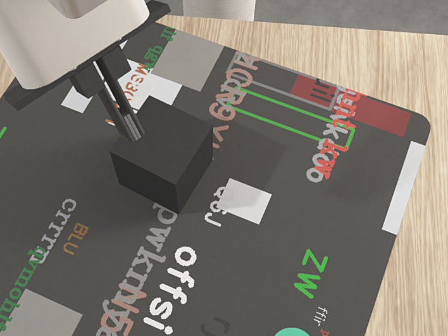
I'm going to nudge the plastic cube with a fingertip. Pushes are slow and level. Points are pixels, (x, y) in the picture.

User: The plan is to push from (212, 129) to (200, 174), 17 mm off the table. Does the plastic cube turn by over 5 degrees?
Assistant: Yes
